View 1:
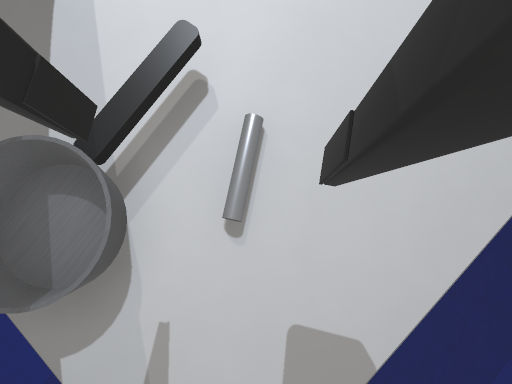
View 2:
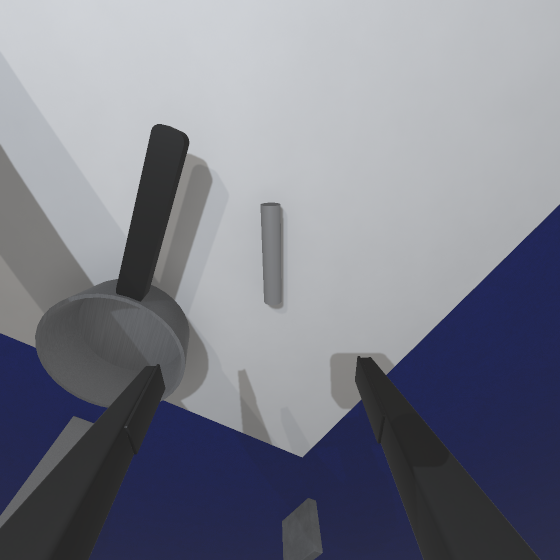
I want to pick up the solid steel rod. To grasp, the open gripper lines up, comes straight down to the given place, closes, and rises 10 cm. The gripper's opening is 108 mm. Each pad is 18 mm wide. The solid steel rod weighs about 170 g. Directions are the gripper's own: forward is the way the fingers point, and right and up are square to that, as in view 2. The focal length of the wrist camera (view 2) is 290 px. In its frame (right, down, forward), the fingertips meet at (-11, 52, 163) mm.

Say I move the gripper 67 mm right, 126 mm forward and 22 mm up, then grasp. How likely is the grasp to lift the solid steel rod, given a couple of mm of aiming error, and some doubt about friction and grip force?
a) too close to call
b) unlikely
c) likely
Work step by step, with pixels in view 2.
Open fingertips: (277, 257) and (392, 253)
Their height above the table: 7 mm
Way in: a finger hits the solid steel rod at (271, 254).
Answer: b

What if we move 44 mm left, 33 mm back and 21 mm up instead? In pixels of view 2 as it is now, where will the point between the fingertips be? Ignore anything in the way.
(150, 393)

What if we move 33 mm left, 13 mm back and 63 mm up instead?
(174, 282)

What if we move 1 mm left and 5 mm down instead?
(257, 379)

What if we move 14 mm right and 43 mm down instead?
(286, 424)
